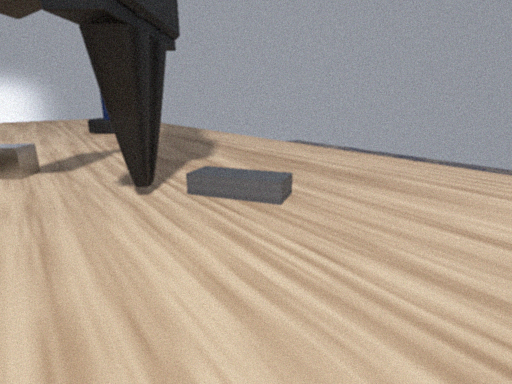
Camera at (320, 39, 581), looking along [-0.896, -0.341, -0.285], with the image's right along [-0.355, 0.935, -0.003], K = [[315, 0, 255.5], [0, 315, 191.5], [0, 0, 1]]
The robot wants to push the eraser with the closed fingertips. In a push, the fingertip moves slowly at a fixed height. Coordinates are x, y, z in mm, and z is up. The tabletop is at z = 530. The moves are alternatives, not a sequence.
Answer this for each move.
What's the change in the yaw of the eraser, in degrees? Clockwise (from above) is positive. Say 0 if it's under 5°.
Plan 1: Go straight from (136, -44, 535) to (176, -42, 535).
-48
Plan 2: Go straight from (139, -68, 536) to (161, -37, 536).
-22
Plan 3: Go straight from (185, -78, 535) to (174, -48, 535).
0
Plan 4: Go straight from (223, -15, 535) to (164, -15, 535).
-38
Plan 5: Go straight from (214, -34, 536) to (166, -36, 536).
35
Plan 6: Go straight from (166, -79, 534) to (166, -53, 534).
0
